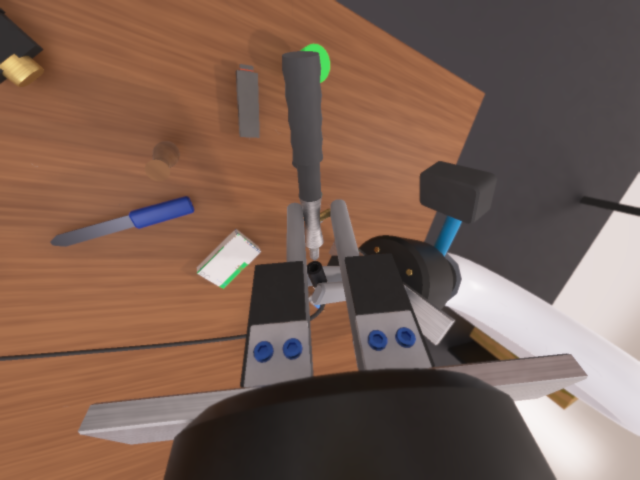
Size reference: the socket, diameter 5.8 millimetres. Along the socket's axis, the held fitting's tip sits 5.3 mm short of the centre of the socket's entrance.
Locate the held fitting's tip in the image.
(314, 258)
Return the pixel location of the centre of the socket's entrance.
(313, 267)
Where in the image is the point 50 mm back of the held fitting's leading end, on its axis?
(309, 184)
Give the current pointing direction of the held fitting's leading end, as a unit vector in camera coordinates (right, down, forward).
[0.03, 0.71, 0.70]
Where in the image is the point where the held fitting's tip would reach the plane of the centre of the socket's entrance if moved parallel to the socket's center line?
(316, 264)
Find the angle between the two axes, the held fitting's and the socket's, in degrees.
11°
